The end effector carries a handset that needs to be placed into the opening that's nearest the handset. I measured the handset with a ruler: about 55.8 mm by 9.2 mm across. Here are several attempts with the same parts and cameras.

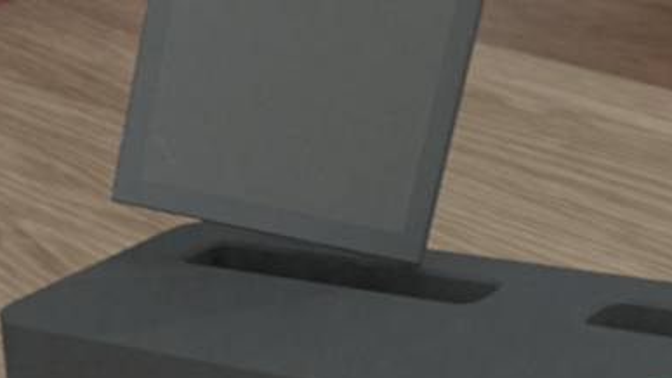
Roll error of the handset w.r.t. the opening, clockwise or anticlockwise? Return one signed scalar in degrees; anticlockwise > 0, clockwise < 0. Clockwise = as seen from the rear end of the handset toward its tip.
28

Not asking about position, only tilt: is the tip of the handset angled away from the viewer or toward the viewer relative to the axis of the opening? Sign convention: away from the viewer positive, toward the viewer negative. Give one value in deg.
-7

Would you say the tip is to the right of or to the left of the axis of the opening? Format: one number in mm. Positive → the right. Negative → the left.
-11.9

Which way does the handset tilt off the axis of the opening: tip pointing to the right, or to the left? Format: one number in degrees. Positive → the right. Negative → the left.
-14
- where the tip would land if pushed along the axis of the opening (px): (268, 274)

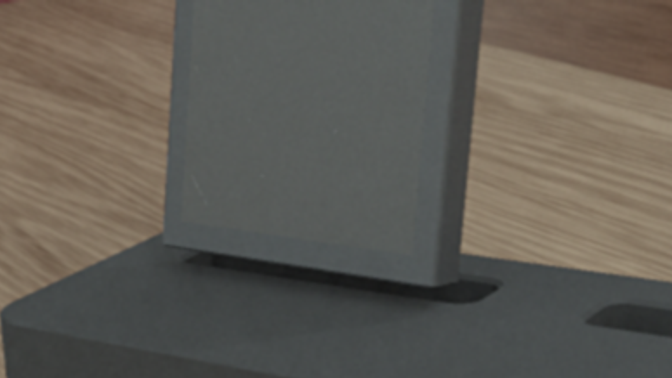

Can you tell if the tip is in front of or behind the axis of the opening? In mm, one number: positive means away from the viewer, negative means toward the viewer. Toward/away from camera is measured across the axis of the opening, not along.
-7.2

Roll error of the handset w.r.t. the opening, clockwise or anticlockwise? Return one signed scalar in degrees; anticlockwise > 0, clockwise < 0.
0

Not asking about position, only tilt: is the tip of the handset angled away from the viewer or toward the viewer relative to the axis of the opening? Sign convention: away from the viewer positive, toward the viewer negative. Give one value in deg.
-9

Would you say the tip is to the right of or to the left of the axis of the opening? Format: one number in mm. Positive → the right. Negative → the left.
-5.4

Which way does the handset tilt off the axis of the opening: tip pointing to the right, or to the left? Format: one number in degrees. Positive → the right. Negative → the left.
-6
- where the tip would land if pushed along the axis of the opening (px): (304, 284)

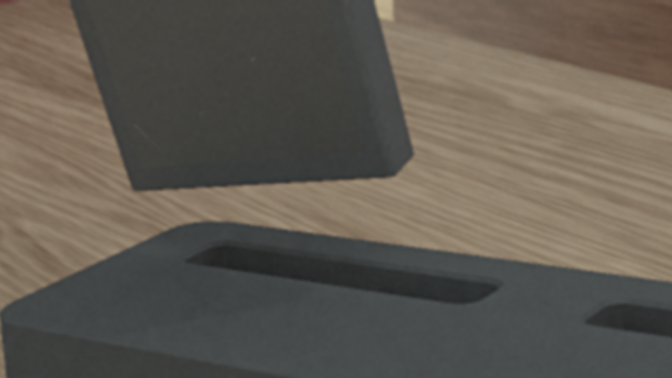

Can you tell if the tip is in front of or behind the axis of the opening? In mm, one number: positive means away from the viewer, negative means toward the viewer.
8.9

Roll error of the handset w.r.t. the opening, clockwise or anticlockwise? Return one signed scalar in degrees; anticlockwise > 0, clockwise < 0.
3

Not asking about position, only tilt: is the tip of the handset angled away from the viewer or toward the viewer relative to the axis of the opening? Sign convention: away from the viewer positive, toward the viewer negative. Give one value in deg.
7

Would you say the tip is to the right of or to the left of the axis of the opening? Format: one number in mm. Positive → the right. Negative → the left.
-11.2

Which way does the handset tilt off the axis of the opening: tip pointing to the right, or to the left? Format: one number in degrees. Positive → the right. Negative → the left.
13
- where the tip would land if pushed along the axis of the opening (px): (271, 258)

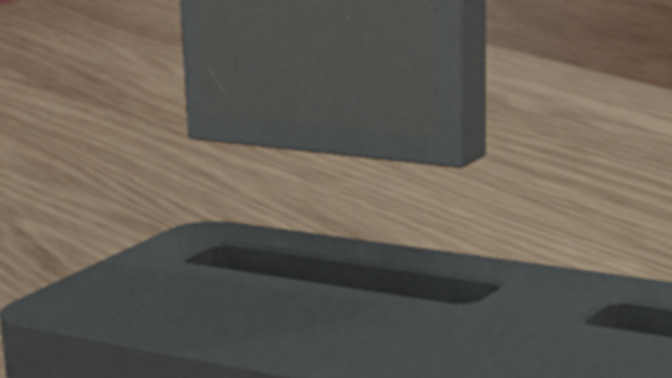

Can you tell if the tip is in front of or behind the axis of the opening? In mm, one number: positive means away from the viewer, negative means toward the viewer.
0.0

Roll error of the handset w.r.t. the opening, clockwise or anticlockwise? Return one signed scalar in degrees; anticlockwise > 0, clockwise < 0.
0

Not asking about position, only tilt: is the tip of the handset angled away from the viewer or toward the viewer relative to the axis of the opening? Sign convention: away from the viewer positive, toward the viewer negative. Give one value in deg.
0

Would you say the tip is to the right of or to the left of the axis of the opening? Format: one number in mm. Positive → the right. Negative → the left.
0.0

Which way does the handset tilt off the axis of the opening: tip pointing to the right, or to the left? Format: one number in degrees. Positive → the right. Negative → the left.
0
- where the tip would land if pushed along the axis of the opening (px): (335, 270)

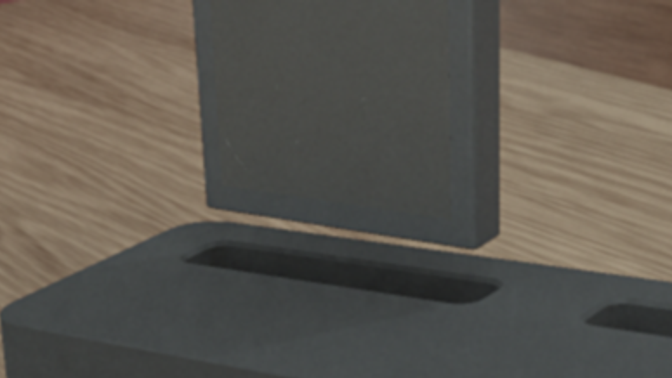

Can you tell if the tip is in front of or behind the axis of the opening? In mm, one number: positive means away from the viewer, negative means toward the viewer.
-1.2

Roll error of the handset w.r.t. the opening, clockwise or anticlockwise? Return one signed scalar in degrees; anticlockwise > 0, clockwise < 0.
-1

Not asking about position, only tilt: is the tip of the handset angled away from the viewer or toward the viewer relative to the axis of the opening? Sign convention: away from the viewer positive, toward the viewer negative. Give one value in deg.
2

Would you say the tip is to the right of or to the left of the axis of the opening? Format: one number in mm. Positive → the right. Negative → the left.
2.4

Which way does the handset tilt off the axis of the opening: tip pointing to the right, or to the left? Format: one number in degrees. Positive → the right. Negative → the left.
0
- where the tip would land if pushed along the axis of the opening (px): (348, 271)

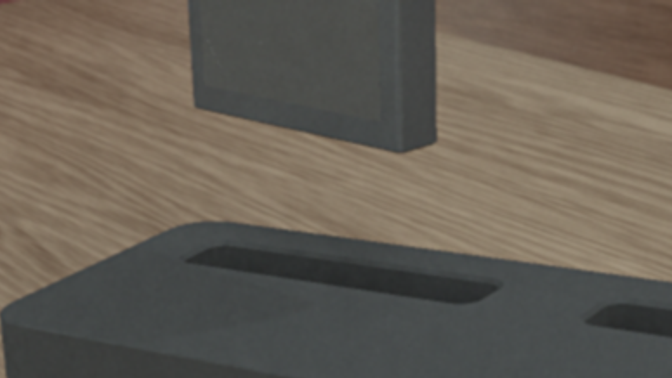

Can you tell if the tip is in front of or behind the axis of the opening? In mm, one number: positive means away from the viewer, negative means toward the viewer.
8.9

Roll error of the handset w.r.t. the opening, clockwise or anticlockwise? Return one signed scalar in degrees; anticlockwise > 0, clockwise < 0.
-16

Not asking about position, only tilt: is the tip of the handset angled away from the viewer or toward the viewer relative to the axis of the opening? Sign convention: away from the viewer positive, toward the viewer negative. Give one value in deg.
0

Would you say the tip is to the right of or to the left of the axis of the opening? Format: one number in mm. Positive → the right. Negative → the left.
-3.7

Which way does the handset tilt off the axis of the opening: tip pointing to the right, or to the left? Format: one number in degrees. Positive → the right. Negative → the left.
0
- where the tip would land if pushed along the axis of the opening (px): (313, 256)

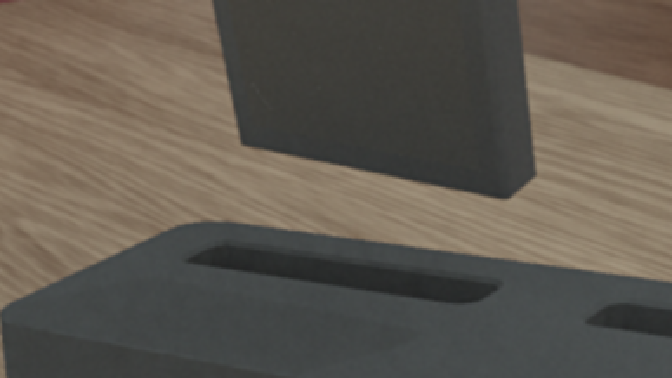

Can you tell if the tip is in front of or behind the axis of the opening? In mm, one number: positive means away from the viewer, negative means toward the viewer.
-10.4

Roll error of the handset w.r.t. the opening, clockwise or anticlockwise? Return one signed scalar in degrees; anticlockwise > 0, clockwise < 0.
-7

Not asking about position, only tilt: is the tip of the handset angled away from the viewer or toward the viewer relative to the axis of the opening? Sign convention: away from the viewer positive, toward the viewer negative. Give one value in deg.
13

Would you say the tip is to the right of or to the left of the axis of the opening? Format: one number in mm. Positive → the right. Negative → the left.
8.4

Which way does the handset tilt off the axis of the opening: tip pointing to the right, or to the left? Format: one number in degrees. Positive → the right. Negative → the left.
7
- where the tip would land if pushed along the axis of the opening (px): (384, 287)
